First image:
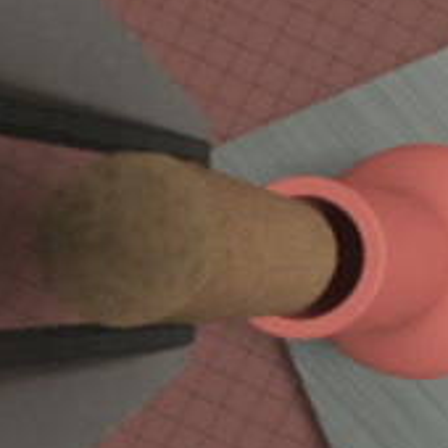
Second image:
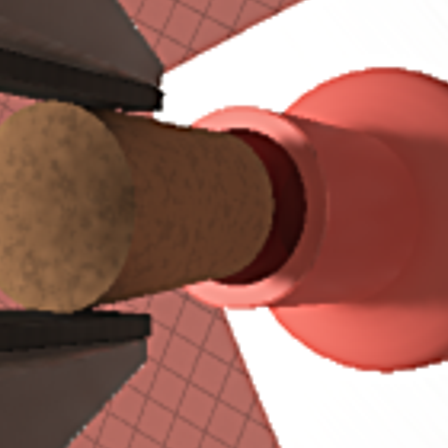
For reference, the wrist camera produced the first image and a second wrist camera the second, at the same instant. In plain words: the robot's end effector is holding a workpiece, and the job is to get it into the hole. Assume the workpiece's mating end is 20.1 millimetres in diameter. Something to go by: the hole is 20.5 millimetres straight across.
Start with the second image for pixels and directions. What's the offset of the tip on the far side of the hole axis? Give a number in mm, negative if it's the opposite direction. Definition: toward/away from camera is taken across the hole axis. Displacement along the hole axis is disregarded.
0.0

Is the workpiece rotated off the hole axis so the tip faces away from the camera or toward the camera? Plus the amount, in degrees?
1 deg toward

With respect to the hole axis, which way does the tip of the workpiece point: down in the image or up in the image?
up

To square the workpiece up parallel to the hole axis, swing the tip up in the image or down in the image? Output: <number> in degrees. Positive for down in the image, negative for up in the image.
3

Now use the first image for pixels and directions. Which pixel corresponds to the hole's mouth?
(301,257)

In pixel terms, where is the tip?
(275,256)

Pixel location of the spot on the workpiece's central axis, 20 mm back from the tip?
(204,247)

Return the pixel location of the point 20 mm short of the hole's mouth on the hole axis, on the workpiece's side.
(235,255)

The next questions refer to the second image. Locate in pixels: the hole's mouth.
(236,207)

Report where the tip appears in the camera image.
(208,204)

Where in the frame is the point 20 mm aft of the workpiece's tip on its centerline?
(128,206)

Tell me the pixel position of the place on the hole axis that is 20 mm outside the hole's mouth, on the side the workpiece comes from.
(164,200)

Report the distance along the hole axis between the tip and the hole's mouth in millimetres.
8.2 mm

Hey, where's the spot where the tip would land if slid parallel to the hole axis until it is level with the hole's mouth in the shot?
(236,207)

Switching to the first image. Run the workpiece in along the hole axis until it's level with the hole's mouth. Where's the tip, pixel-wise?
(300,257)

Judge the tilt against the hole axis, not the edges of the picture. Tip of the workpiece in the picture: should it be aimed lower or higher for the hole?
higher

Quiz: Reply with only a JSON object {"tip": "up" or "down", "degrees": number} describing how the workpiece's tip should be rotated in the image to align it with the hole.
{"tip": "up", "degrees": 3}
